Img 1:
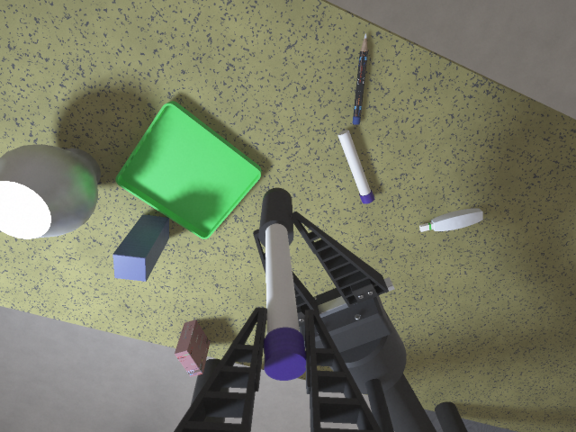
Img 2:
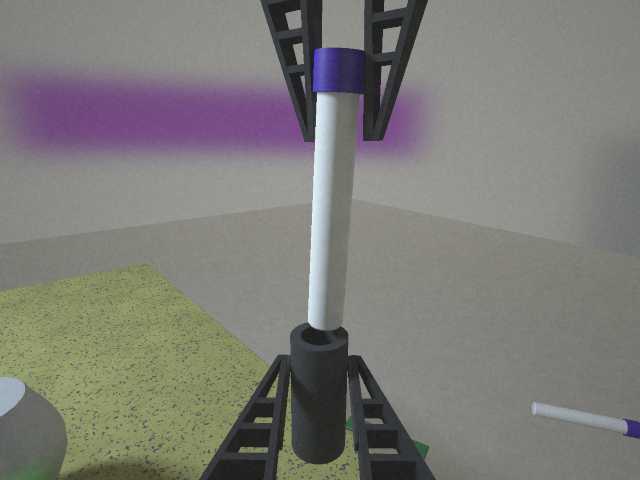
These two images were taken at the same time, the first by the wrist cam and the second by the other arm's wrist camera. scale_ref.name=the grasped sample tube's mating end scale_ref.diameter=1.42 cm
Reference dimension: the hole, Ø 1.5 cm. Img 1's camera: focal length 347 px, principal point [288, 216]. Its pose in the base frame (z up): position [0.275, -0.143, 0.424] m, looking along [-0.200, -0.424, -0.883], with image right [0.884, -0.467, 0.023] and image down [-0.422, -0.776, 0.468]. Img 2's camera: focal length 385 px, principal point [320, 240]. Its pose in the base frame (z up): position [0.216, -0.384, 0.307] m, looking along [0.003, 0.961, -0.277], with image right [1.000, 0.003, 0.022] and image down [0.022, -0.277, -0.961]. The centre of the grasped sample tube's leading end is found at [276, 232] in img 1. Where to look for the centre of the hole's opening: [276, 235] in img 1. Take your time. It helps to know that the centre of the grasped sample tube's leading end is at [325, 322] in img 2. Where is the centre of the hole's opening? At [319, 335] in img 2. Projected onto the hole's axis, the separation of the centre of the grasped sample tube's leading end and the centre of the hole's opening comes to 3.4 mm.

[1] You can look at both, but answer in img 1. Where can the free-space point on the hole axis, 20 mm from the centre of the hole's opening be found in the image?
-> [275, 252]
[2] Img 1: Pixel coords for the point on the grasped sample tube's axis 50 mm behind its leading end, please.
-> [279, 283]
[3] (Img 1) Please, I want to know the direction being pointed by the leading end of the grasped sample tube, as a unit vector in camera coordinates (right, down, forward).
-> [-0.07, -0.49, 0.87]
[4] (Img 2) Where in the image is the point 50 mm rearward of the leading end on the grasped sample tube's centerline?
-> [332, 202]
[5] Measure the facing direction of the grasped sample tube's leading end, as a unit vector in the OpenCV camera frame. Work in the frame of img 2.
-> [-0.05, 0.95, 0.32]
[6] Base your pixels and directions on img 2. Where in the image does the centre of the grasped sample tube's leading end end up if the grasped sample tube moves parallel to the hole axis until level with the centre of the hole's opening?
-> [325, 330]
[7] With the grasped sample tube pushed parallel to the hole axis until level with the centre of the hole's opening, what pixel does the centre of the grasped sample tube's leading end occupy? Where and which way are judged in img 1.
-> [276, 229]
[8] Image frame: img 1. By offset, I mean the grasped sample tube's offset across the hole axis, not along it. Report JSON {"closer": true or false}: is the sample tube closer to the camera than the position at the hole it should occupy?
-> {"closer": true}
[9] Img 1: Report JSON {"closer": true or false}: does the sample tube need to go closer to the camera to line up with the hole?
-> {"closer": false}
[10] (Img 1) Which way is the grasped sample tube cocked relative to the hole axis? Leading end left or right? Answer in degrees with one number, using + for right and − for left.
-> -3
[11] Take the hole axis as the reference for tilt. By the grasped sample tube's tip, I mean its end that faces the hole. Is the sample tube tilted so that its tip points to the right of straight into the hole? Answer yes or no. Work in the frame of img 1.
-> no
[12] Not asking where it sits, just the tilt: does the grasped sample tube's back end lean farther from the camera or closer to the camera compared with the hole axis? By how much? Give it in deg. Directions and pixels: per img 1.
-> farther, 1 degree
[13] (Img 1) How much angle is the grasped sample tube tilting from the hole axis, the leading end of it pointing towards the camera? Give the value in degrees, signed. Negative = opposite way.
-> 1
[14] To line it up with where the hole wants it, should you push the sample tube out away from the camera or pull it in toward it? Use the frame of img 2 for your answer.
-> Pull in
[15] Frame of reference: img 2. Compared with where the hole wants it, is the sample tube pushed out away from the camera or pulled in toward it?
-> Pushed out
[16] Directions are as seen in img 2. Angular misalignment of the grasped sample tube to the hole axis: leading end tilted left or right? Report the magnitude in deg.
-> left, 2 degrees
